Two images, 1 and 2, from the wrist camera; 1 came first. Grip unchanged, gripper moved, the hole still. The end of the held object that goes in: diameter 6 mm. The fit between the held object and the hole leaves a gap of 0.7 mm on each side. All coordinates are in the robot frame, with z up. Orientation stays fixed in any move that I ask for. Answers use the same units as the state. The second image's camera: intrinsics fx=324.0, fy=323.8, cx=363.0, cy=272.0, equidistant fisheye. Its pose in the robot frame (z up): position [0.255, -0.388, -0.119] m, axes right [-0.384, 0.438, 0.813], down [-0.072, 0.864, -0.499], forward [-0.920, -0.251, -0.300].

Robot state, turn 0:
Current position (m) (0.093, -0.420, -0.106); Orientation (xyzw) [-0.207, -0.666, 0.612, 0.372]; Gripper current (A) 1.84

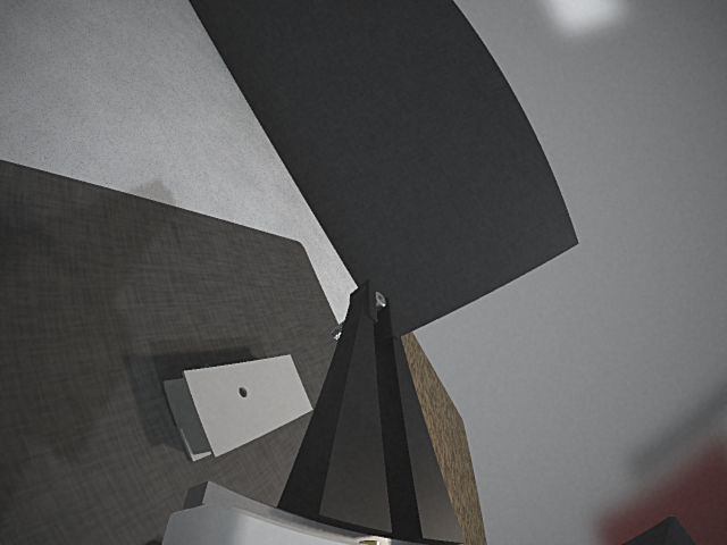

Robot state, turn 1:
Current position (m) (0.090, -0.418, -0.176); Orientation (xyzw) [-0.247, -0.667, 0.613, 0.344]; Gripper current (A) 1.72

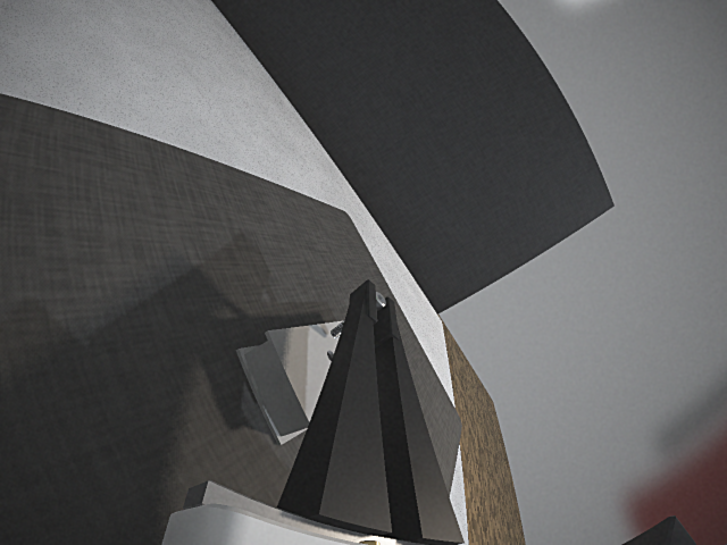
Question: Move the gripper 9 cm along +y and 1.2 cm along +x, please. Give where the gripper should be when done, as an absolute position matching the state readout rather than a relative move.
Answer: (0.102, -0.328, -0.176)

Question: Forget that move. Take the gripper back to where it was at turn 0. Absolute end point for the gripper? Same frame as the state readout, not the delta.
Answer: (0.093, -0.420, -0.106)

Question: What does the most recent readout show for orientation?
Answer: [-0.247, -0.667, 0.613, 0.344]
